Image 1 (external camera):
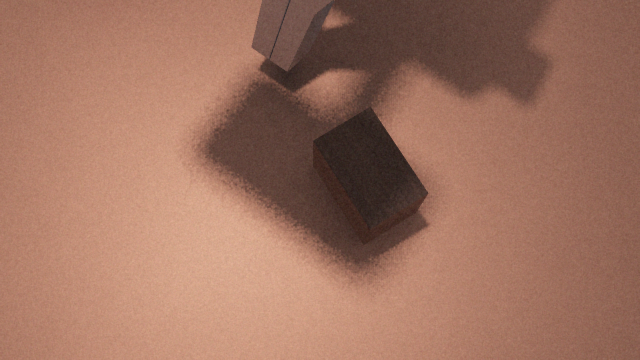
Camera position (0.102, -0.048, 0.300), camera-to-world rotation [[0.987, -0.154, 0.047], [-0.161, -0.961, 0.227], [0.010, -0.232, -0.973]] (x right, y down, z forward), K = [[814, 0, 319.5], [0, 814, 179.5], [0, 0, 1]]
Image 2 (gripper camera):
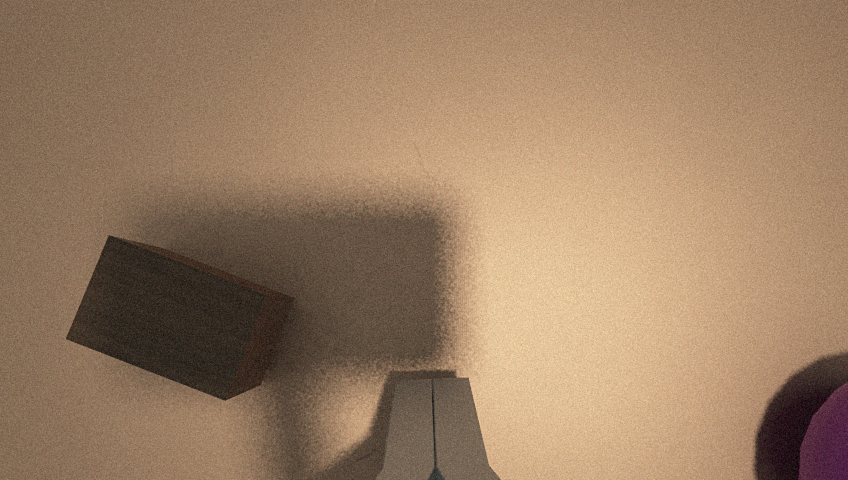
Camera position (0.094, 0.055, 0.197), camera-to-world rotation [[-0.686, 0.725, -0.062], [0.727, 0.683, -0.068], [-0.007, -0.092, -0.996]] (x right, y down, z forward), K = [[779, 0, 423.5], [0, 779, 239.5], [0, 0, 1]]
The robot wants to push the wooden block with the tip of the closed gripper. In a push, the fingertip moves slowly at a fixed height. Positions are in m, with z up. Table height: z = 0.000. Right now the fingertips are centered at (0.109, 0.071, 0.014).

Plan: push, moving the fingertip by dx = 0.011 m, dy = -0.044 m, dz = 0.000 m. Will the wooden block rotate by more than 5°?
Yes
